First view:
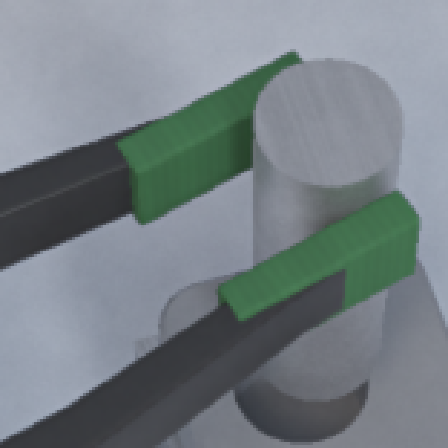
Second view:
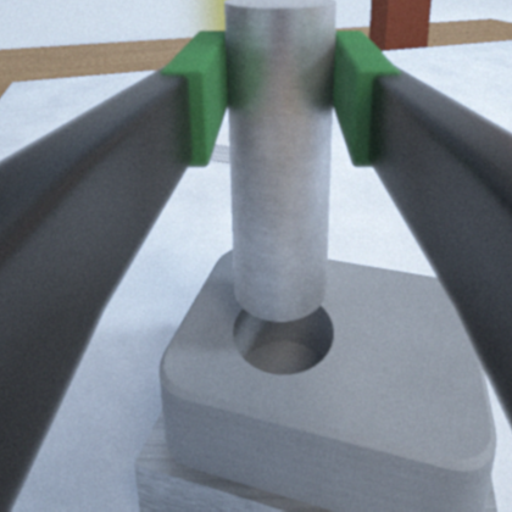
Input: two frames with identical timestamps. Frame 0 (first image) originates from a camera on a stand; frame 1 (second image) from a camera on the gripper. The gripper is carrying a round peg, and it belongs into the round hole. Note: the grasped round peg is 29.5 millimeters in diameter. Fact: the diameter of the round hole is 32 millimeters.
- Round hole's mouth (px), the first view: (300, 382)
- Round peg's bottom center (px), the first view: (316, 343)
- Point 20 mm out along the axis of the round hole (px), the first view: (302, 340)
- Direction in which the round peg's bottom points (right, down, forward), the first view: [-0.02, 0.40, 0.92]
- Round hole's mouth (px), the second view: (283, 328)
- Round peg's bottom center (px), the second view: (280, 284)
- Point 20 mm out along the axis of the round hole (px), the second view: (283, 275)
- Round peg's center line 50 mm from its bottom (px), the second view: (280, 139)
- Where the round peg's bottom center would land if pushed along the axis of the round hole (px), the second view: (280, 317)
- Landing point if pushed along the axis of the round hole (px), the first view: (314, 370)

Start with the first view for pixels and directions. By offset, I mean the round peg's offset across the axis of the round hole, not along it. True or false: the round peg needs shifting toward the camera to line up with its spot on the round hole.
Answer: True

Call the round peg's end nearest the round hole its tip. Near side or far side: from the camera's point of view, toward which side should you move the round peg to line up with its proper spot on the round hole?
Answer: Near side

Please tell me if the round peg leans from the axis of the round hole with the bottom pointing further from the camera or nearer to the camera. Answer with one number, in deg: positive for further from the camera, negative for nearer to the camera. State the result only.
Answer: 0

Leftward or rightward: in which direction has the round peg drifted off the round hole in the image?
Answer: Rightward

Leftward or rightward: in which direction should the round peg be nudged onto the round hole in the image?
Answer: Leftward
